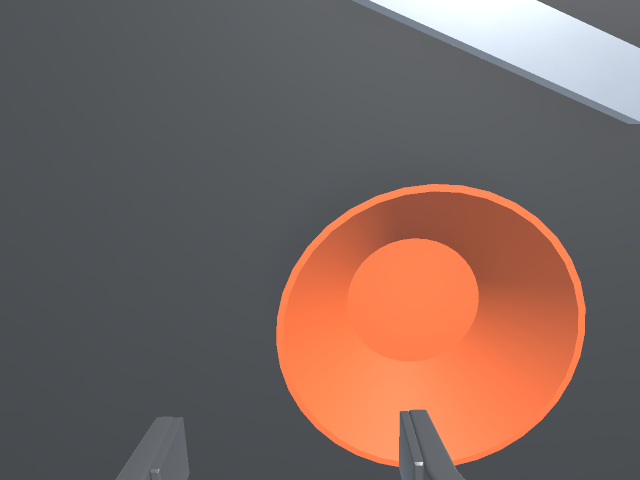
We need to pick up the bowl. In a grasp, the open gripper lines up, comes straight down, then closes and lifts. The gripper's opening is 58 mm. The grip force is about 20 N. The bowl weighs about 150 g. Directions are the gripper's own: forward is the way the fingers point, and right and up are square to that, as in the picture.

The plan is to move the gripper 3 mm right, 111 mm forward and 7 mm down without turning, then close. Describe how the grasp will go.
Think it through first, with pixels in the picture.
Open fingertips: (252, 311) and (369, 308)
Their height above the table: 56 mm
Way in: clear.
Between the pads: nothing. They close 3 mm short of it.
Answer: The fingers miss it, and close on air.

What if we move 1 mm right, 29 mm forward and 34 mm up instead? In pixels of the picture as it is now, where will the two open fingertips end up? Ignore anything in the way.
(204, 289) and (388, 284)

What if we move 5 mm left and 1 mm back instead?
(166, 447) and (379, 441)

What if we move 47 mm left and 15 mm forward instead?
(43, 417) and (234, 412)

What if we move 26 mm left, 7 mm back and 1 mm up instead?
(81, 461) and (304, 455)
